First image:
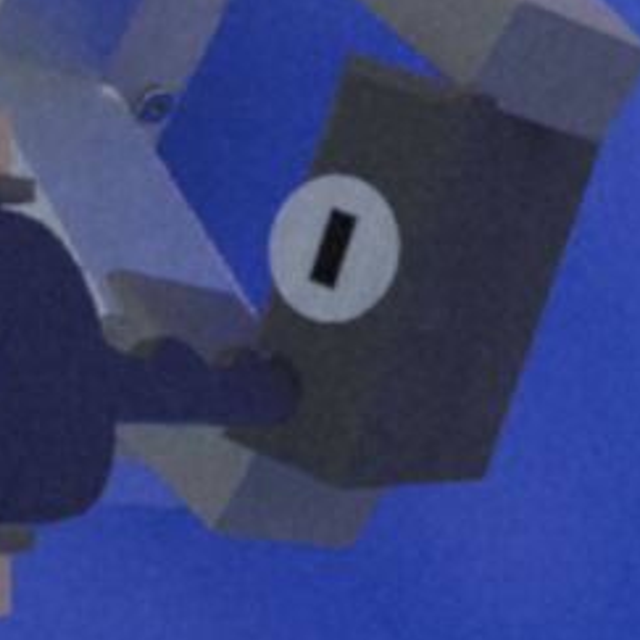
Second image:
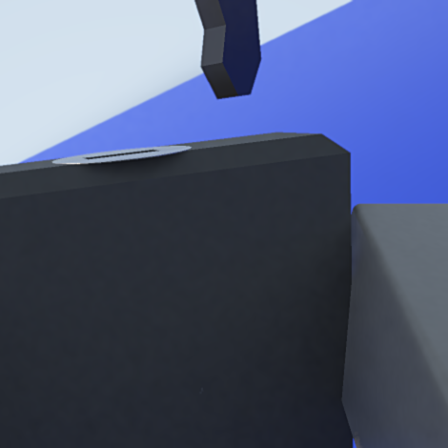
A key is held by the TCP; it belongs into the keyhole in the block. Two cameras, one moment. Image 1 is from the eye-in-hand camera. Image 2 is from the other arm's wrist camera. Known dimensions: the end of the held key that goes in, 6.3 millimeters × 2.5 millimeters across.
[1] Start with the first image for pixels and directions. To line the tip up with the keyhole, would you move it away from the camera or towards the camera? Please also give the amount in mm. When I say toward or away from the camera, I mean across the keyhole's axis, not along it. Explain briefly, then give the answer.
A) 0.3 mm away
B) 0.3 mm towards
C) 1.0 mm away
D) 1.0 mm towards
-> The first image: tip at (289, 387), keyhole at (333, 248)
The second image: tip at (233, 97), keyhole at (121, 154)
Let g be the gap along the axis, d the offset away from the first image's camera, and s the offset downward in the first image
s ≈ 11.9 mm
In the first image it looks 1.8 mm out along the axis: 0.47 g + 0.88 d - 0.07 s = 1.8
In the second image it looks 4.1 mm out along the axis: 1.0 g - 0.06 d + 0.03 s = 4.1
Solving: g = 3.8 mm, d = 1.0 mm
Answer: D
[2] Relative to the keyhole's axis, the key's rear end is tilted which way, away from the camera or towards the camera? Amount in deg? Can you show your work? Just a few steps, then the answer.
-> If it were straight, the key would be seen about 29° from end-on
It's seen about 27° from end-on
Its rear end leans 29 - 27 = 2° towards the camera, so its tip points away from the camera
Answer: Towards, 2°
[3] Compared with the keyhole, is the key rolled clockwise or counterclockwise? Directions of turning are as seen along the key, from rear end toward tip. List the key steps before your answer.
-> Across its tip, its midline runs from (287, 376) to (291, 399)
Matched to the keyhole, that would run from (293, 377) to (285, 398)
So it's rolled about 32° counterclockwise
Answer: Counterclockwise
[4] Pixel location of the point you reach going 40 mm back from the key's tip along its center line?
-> (5, 368)
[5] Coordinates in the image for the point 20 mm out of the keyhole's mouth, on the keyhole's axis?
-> (208, 229)
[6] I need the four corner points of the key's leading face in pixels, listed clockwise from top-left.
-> (274, 379), (300, 373), (304, 396), (278, 401)
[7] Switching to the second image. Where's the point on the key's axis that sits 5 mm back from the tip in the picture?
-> (228, 39)
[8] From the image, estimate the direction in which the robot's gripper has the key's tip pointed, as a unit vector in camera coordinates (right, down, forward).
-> [0.13, 0.94, 0.30]
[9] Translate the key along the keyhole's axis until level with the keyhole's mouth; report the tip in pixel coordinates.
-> (236, 139)
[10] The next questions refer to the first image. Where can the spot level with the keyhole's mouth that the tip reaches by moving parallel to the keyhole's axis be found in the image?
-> (311, 388)
